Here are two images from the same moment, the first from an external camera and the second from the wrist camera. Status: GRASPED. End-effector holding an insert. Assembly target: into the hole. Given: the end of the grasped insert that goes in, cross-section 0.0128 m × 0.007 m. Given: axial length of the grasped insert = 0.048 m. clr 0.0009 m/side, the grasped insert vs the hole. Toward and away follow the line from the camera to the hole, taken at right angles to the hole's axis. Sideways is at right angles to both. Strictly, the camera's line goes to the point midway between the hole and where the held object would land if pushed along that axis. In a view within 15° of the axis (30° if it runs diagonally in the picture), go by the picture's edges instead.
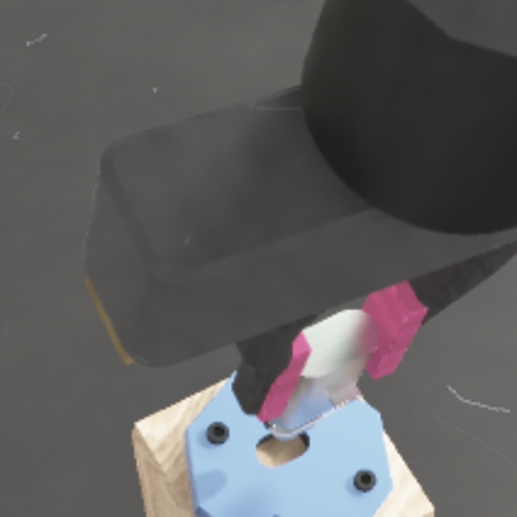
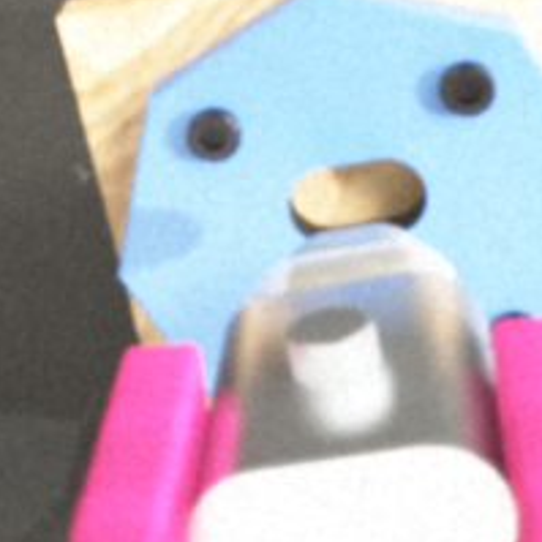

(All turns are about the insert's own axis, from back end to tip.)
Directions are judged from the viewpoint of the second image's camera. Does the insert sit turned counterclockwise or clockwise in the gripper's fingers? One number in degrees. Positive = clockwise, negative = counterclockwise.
-6
